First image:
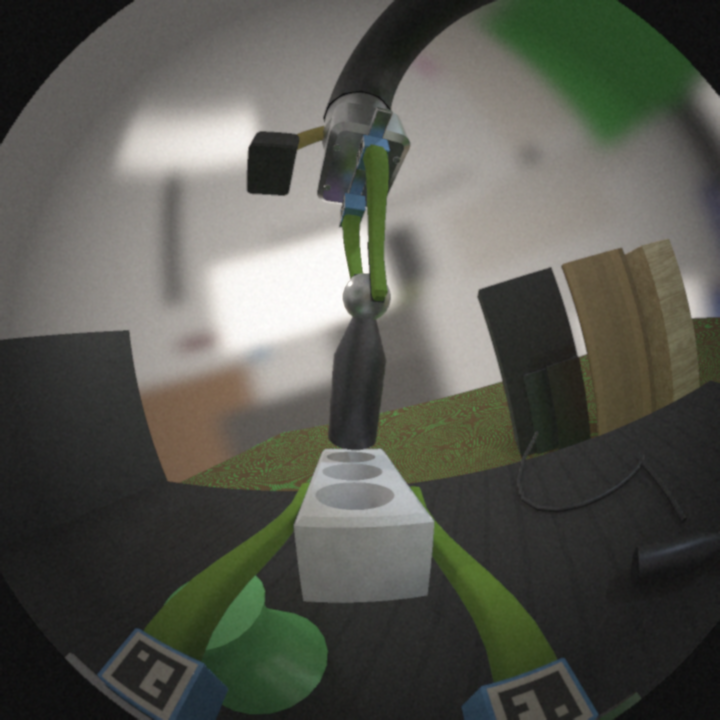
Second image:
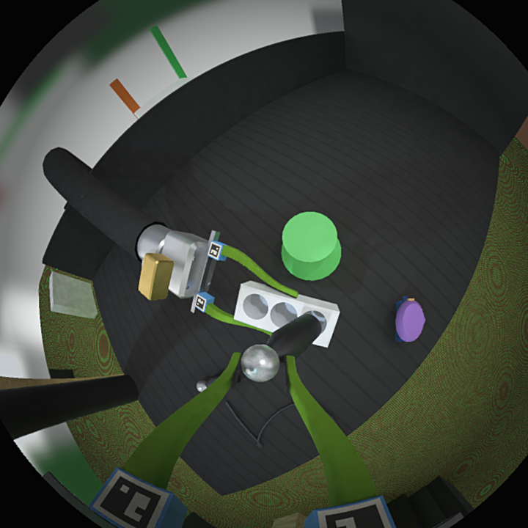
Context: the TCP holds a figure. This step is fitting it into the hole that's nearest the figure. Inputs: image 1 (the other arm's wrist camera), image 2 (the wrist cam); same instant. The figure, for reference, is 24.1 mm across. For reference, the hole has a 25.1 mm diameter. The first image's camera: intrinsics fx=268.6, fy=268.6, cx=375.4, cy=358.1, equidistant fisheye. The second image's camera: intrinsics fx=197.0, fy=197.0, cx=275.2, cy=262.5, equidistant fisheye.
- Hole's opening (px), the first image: (350, 456)
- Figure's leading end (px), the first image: (352, 438)
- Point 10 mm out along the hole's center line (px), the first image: (350, 437)
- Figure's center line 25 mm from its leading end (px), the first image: (356, 391)
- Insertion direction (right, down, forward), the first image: [0.00, 0.99, -0.13]
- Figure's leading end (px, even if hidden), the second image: (308, 327)
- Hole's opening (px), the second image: (312, 323)
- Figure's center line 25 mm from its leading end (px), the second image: (295, 337)
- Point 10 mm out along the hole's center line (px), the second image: (312, 327)
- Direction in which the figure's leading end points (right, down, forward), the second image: [0.52, -0.02, 0.85]
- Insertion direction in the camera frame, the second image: [0.21, -0.03, 0.98]
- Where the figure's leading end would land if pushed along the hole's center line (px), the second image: (308, 323)
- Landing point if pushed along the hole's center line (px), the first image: (352, 458)

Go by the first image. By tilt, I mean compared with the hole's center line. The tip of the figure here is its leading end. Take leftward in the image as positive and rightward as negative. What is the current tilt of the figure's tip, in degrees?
5°

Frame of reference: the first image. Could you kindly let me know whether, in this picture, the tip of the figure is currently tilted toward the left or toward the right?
The tip is tilted toward the left.

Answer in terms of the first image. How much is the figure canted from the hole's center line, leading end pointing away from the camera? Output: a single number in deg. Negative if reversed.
19

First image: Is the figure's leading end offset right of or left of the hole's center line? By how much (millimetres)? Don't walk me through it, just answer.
1 mm right

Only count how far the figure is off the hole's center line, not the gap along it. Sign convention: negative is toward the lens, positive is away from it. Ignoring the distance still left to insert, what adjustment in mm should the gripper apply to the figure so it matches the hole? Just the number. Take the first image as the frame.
3

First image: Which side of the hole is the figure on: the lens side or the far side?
the lens side

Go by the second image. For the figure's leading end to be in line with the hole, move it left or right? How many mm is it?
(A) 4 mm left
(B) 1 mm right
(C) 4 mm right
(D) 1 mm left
C
